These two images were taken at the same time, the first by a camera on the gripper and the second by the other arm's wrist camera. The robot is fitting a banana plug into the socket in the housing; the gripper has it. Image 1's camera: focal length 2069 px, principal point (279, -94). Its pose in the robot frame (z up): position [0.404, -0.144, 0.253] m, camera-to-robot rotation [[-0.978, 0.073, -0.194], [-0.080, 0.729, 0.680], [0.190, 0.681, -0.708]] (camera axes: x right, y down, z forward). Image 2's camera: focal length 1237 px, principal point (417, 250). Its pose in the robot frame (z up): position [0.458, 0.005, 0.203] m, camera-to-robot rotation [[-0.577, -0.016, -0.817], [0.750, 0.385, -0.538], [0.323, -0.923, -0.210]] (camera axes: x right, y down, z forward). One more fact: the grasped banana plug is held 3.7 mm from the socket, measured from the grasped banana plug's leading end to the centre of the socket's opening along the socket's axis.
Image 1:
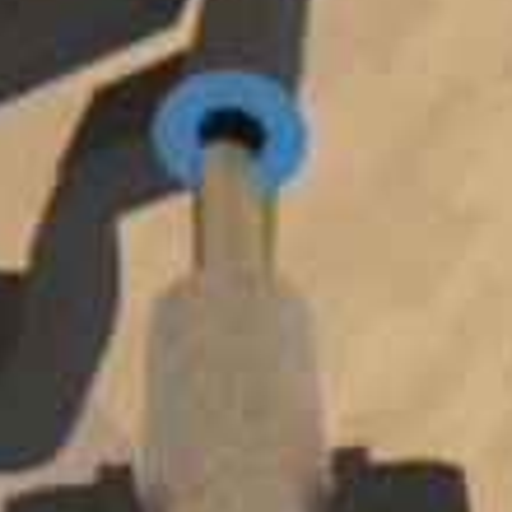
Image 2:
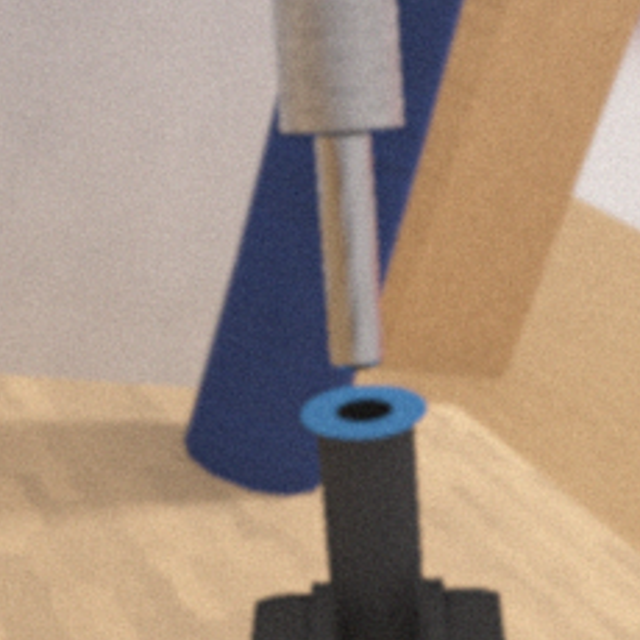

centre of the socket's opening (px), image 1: (231, 135)
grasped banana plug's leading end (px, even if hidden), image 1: (223, 166)
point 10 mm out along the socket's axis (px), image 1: (213, 233)
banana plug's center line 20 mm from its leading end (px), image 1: (231, 357)
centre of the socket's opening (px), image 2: (364, 410)
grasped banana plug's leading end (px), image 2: (358, 366)
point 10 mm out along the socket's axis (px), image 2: (355, 287)
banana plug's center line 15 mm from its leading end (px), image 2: (344, 168)
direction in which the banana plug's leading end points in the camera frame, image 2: [0.06, 0.99, 0.14]
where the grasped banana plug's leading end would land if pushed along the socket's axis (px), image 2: (361, 410)
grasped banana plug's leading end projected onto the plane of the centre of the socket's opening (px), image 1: (230, 132)

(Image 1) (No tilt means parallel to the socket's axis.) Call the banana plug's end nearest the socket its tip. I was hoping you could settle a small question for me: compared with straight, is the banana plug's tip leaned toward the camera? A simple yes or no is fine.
No

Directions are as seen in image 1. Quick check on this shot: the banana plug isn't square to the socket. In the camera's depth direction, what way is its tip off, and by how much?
Away from the camera, 7°

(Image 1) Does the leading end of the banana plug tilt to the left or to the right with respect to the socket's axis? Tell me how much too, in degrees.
6° left

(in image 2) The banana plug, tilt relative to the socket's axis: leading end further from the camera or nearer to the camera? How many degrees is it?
9° nearer
